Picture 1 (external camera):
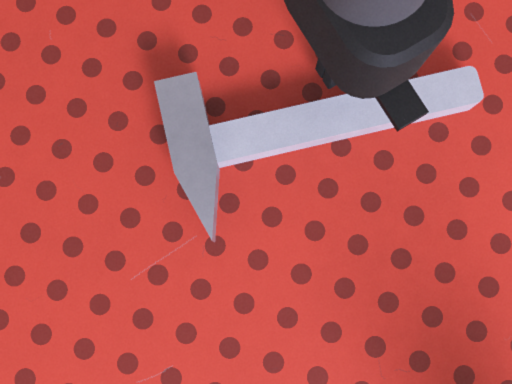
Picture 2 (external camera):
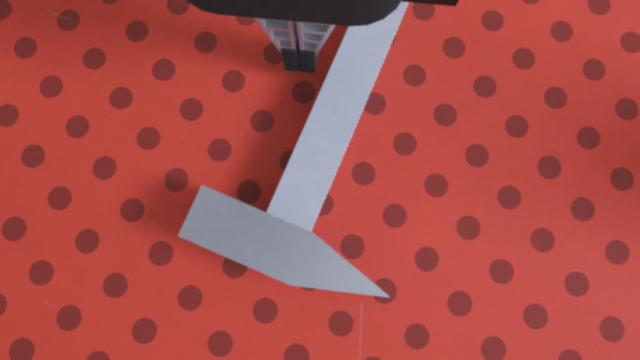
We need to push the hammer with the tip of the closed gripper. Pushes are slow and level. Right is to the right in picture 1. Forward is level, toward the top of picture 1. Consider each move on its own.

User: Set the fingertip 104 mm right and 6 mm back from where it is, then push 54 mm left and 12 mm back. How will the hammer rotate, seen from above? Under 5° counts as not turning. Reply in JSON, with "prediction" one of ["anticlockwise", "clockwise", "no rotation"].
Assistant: {"prediction": "no rotation"}

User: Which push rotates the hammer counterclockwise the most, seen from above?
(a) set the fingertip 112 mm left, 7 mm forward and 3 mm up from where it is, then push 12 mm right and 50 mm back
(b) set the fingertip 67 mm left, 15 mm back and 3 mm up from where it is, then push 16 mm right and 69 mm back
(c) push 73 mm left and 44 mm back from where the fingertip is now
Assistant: (a)

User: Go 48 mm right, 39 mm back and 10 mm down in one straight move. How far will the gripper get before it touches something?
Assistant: About 9 mm

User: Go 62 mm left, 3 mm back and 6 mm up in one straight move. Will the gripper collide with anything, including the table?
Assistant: No
